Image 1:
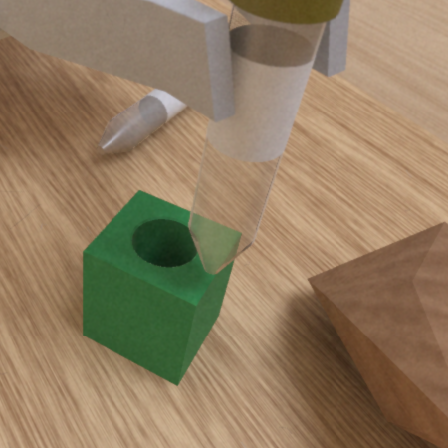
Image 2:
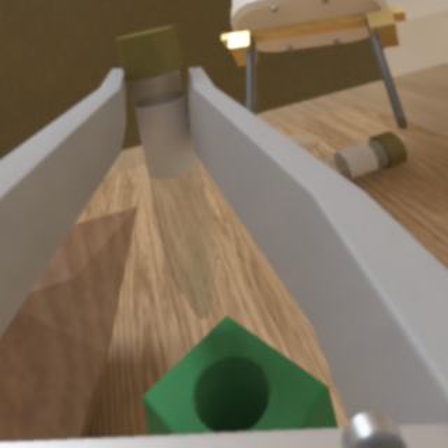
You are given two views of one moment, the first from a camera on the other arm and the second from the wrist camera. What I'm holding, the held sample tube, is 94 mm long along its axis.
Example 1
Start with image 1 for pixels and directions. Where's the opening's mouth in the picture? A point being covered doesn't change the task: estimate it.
[165, 240]
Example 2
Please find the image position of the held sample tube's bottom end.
[211, 268]
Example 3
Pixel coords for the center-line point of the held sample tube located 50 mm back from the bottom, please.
[249, 124]
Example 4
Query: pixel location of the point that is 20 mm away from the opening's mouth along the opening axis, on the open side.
[172, 193]
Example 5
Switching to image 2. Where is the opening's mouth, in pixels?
[230, 389]
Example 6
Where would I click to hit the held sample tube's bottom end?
[203, 313]
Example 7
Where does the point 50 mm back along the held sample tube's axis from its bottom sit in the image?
[170, 155]
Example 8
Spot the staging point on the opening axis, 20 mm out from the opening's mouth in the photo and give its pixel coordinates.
[214, 311]
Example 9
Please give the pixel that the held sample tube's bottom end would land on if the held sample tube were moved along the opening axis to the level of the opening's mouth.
[207, 334]
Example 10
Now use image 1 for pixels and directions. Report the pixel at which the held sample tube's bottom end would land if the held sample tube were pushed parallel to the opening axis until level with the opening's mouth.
[208, 281]
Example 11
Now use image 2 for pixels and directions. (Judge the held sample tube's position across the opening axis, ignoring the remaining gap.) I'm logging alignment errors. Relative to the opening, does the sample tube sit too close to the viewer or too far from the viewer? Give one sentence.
It sits too far from the viewer.
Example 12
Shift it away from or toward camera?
Toward
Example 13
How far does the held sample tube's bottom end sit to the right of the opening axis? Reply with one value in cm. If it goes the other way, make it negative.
-0.3
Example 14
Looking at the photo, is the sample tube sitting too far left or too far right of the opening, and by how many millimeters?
Too far left, 3 mm
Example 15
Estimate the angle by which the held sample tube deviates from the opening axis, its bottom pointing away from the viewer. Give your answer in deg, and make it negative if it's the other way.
-1
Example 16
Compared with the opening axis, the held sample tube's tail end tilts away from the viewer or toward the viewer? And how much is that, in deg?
Away, 1 degree
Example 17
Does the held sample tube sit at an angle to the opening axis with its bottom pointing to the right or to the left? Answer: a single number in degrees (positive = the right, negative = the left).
0
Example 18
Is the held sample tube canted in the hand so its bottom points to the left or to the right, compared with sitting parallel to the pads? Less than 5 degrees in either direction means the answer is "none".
Right
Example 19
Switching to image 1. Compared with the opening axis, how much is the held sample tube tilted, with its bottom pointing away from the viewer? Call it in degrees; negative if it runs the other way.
+1
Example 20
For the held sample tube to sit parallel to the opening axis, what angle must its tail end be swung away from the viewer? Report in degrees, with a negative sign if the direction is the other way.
+1
